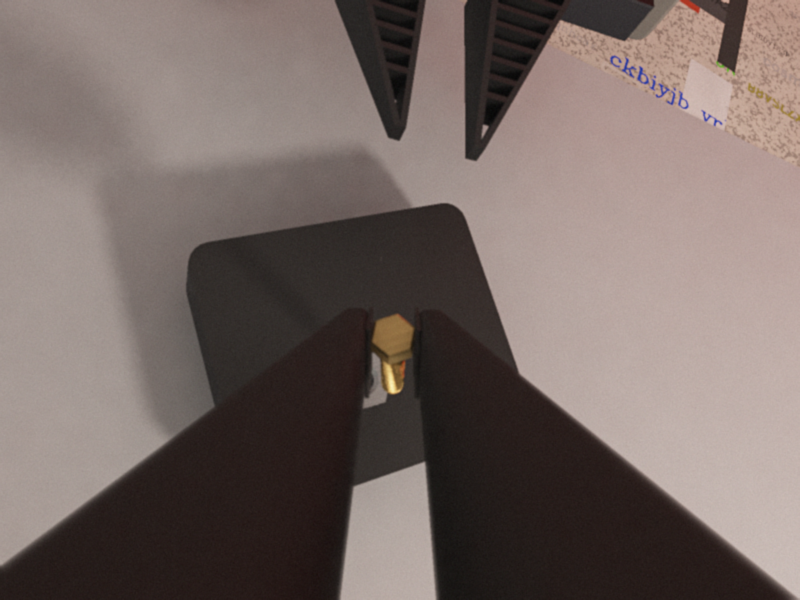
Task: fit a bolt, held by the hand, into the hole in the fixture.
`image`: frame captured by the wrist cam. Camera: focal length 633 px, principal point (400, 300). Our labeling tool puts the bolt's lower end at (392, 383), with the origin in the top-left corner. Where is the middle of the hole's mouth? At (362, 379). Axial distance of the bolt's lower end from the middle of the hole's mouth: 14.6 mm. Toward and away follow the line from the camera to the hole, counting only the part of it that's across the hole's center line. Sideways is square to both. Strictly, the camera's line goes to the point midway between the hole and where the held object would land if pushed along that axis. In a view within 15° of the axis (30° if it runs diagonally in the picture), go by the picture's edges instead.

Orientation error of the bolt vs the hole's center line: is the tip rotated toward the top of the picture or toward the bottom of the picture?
down

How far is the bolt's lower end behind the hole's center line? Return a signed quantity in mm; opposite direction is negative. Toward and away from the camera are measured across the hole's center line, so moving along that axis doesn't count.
2

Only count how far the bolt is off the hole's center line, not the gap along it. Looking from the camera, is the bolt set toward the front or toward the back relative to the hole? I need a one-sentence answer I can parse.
It is set toward the back.

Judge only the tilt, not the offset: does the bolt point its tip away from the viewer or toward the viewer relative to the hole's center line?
away

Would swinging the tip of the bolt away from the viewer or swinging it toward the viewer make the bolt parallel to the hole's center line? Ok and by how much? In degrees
toward, 12 deg

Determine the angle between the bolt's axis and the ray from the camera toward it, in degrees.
18 deg

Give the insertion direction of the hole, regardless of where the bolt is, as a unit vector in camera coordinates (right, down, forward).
[-0.33, 0.29, 0.90]

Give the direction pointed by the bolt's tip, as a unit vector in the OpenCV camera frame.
[-0.02, 0.43, 0.90]

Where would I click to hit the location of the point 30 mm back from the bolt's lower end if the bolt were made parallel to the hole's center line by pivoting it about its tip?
(435, 360)

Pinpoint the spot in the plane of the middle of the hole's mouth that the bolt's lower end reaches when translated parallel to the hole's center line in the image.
(375, 391)

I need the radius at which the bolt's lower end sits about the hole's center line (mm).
5 mm
